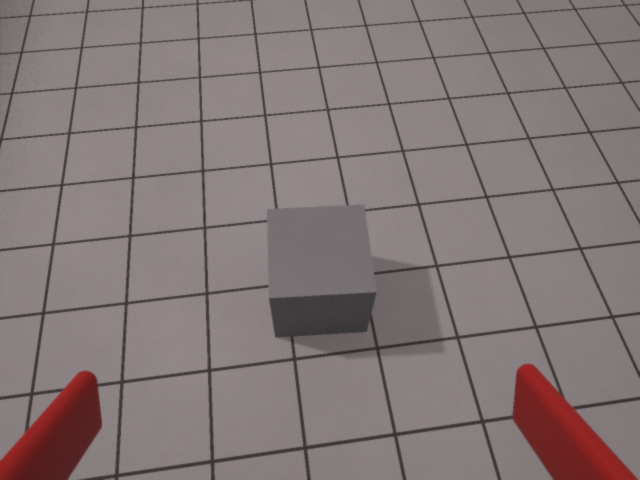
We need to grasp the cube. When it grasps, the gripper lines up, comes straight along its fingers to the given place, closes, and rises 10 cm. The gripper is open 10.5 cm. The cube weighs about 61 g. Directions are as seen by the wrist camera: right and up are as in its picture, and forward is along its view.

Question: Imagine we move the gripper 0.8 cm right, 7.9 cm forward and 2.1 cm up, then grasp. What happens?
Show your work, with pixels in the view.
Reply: Open fingertips: [204, 286] and [461, 283]
Their height above the table: 2.8 cm
Way in: clear.
The fingers overlap it by 1.7 cm from their tips.
Width at the pads: 4.1 cm
Once gripped, the pads press on it head-on.
Weight: about 61 g
Center of mass: [318, 272]
The pads can hold that.
Answer: It's held firmly, and lifts cleanly.

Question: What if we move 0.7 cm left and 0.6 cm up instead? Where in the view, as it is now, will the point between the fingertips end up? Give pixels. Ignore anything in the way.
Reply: [280, 371]

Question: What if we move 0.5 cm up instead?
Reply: [308, 375]

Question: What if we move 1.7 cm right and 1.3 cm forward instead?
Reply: [370, 382]

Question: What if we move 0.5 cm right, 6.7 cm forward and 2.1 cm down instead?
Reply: [326, 399]
